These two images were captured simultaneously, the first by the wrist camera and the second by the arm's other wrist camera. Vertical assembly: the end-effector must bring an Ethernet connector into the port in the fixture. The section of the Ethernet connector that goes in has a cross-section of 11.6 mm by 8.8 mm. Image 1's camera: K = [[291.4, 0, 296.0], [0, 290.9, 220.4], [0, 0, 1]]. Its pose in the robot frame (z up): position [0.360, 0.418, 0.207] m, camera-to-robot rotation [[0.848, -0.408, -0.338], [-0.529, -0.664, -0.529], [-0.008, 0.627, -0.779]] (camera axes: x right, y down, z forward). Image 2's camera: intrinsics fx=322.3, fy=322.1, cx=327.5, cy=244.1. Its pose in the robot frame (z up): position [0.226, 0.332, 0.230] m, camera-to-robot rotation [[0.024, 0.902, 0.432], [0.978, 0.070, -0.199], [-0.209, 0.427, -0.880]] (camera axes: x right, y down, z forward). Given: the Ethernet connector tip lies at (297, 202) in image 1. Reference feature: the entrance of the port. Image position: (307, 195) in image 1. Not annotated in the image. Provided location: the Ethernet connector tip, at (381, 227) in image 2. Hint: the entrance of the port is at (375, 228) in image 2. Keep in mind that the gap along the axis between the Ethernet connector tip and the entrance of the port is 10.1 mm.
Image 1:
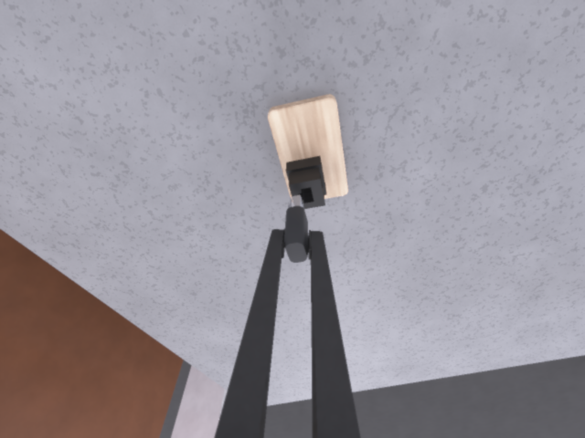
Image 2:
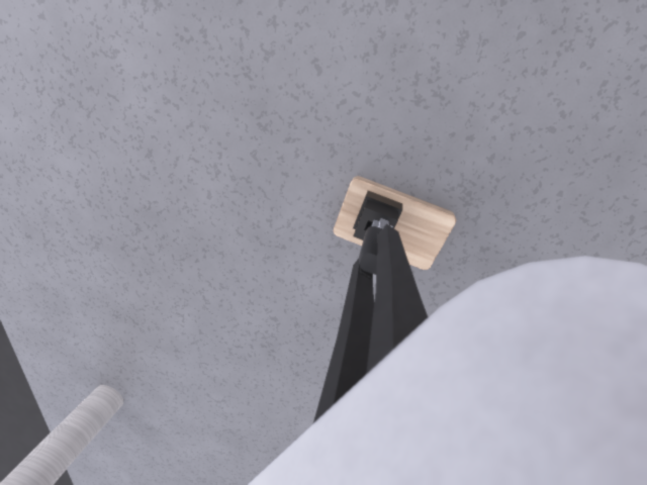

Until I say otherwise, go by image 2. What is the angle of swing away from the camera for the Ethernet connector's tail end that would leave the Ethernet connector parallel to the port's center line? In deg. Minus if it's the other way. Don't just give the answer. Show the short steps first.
If it were straight, the Ethernet connector would be seen about 23° from end-on
It's seen about 22° from end-on
Its tail end leans 23 - 22 = 1° nearer to the camera, so its tip points further from the camera
Answer: 1
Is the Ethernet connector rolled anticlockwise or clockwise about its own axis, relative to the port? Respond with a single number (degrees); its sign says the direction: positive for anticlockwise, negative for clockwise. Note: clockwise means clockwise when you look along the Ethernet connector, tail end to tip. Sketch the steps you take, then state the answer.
Across its tip, its midline runs from (372, 224) to (390, 230)
Matched to the port, that would run from (372, 224) to (390, 231)
So it's rolled about 2° anticlockwise
Answer: 2
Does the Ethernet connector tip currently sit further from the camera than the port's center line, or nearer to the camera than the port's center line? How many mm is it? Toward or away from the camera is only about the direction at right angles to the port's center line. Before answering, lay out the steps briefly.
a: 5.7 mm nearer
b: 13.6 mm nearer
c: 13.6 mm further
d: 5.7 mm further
Image 2: tip at (381, 227), port at (375, 228)
Image 1: tip at (297, 202), port at (307, 195)
Let g be the gap along the axis, d the offset away from image 2's camera, and s the offset to the right in image 2
s ≈ 3.8 mm
In image 2 it looks -1.4 mm out along the axis: 0.39 g + 0.92 d - 0.02 s = -1.4
In image 1 it looks 4.4 mm out along the axis: 0.56 g - 0.31 d - 0.77 s = 4.4
Solving: g = 10.0 mm, d = -5.7 mm
Answer: a
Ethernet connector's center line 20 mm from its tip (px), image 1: (297, 221)
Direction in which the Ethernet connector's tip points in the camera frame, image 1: [0.01, -0.63, 0.78]
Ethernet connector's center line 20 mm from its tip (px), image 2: (379, 241)
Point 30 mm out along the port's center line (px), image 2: (370, 249)
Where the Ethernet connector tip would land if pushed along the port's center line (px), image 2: (382, 221)
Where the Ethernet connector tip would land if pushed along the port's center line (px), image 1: (297, 194)
